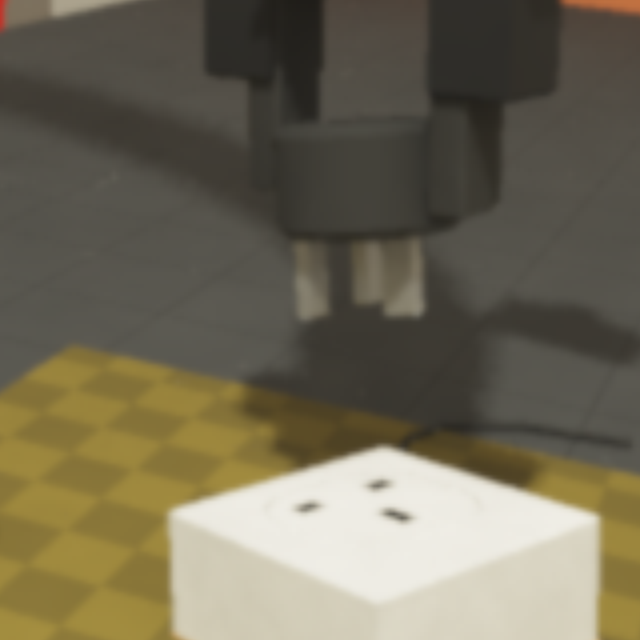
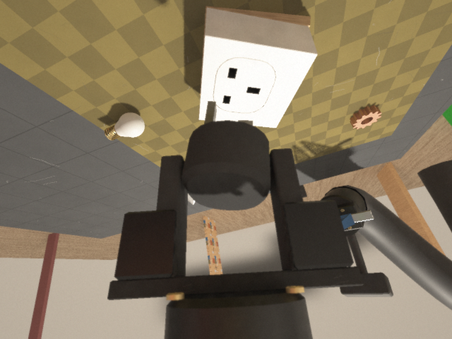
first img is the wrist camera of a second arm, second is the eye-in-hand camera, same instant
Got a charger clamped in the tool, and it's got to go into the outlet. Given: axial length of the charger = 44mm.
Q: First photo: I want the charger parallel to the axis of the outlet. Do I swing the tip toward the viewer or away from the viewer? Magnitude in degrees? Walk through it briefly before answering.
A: If it were straight, the charger would be seen about 77° from end-on
It's seen about 81° from end-on
Its tail end leans 81 - 77 = 4° away from the viewer, so its tip points toward the viewer
Final answer: away, 4°
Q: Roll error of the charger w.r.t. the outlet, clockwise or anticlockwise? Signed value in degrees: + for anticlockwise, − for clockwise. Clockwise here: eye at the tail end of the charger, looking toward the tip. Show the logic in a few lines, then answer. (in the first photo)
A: Across its tip, its midline runs from [335, 309] to [418, 314]
Matched to the outlet, that would run from [341, 307] to [412, 315]
So it's rolled about 11° anticlockwise
Final answer: 11
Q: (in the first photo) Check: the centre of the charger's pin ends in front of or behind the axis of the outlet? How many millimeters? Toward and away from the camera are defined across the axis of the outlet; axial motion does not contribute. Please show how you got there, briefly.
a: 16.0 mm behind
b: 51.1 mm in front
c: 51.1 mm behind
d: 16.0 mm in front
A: The first photo: tip at [376, 311], outlet at [373, 506]
The second photo: tip at [231, 121], outlet at [242, 89]
Let g be the gap along the axis, d the offset away from the first photo's camera, and s the offset to the right in the first photo
s ≈ 1.0 mm
In the first photo it looks 44.1 mm out along the axis: 0.94 g + 0.34 d = 44.1
In the second photo it looks 15.8 mm out along the axis: 0.65 g - 0.66 d - 0.38 s = 15.8
Solving: g = 41.1 mm, d = 16.0 mm
Final answer: a
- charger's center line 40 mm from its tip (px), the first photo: [367, 136]
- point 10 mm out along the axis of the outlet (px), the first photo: [372, 463]
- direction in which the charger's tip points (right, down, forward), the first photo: [0.06, 0.99, 0.12]
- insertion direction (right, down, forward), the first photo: [0.03, 0.98, 0.20]
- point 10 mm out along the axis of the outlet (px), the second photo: [243, 99]
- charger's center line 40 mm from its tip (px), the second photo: [226, 187]
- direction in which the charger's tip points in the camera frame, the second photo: [0.07, -0.87, 0.49]
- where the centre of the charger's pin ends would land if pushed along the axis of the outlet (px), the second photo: [230, 71]
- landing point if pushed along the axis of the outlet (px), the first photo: [377, 482]
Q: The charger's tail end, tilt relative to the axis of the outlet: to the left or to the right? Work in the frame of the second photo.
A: left
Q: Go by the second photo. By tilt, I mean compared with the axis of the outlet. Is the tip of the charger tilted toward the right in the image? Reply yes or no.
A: yes
